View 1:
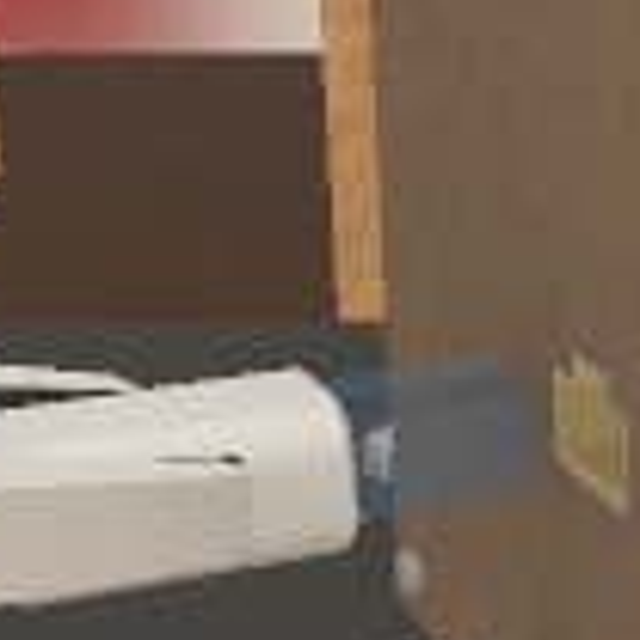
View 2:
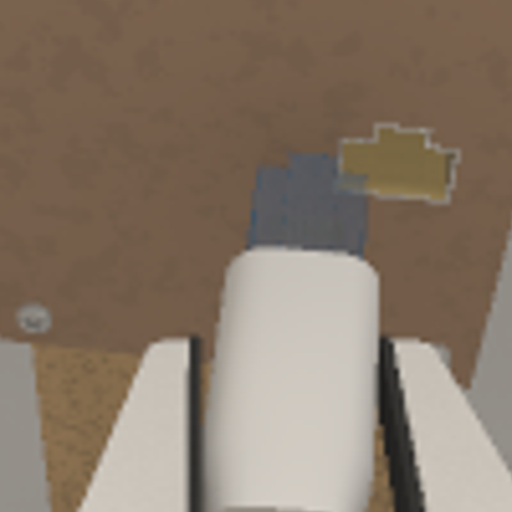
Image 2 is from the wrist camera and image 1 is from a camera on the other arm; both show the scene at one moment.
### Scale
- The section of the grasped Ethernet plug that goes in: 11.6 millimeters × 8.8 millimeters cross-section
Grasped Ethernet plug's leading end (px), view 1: x=508, y=427
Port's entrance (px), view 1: x=588, y=439
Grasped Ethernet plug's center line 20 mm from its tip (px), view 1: x=264, y=467
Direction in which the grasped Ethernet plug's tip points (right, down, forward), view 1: [0.91, -0.18, 0.38]
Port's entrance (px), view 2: x=396, y=170
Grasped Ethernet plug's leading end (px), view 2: x=311, y=191
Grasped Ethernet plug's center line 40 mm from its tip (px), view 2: x=283, y=497
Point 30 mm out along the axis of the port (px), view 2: x=392, y=381
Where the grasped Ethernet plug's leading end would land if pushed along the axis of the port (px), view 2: x=312, y=174
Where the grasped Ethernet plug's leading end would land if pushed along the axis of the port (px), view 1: x=541, y=422

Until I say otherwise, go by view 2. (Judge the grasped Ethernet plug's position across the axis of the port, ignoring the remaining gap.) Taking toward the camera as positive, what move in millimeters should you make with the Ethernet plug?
1.2 mm

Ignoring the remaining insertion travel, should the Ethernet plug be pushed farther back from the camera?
No.

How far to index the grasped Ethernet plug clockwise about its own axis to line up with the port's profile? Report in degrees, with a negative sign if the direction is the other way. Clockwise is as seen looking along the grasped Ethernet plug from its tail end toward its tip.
1.5
